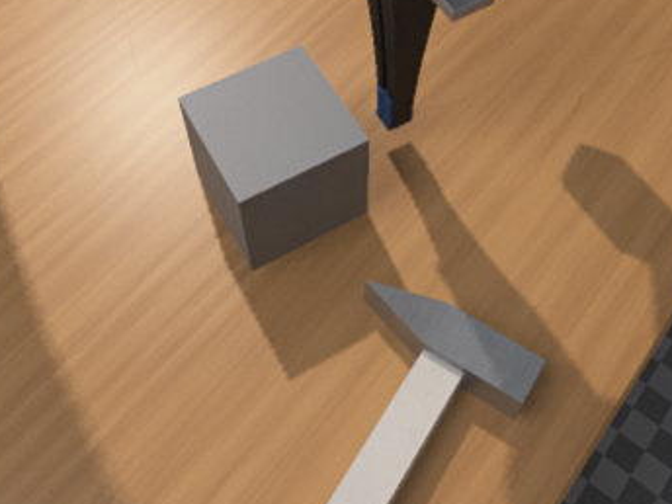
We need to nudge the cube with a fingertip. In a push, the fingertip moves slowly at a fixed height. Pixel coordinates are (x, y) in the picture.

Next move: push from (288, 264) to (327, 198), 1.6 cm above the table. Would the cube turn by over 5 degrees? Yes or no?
Yes
